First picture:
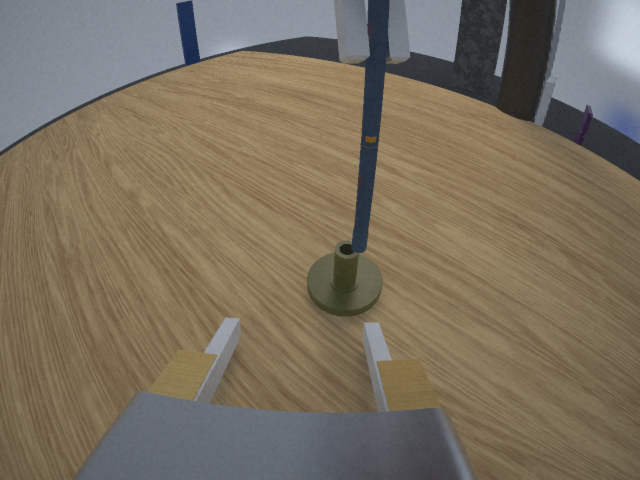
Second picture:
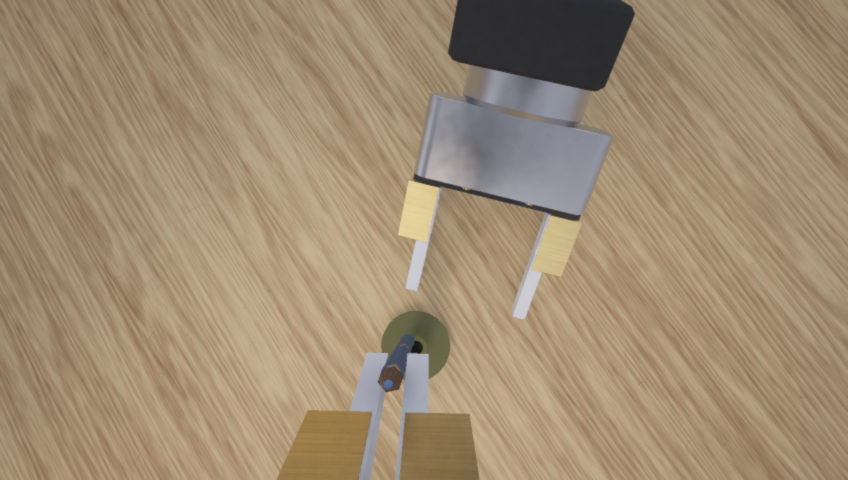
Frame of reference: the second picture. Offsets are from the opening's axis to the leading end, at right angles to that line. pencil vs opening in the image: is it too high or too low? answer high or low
high
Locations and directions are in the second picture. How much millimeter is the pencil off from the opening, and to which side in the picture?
4 mm to the left
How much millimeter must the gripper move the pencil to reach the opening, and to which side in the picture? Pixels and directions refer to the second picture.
4 mm to the right
